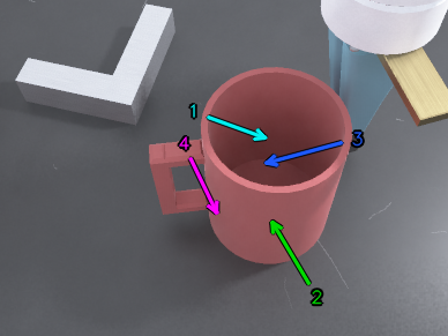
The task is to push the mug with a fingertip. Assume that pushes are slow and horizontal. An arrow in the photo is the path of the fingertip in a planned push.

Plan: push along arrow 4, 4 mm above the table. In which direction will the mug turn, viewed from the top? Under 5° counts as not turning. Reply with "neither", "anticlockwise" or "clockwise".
anticlockwise
